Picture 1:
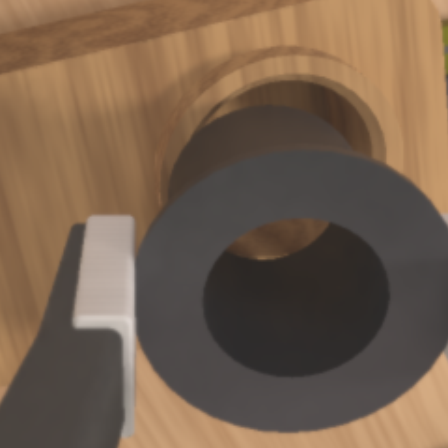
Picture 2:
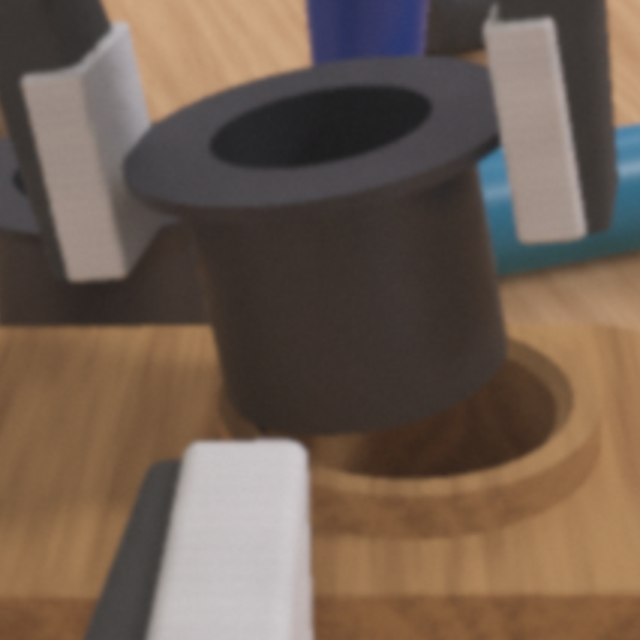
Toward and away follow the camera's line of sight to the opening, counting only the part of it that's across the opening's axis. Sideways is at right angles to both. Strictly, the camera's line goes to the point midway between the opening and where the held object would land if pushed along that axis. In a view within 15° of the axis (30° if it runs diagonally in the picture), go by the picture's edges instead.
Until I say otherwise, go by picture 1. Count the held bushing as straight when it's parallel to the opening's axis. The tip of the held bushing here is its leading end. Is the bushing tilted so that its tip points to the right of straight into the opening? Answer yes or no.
yes
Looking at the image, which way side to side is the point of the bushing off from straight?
Right
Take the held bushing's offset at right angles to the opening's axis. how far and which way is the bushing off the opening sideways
5.1 mm left
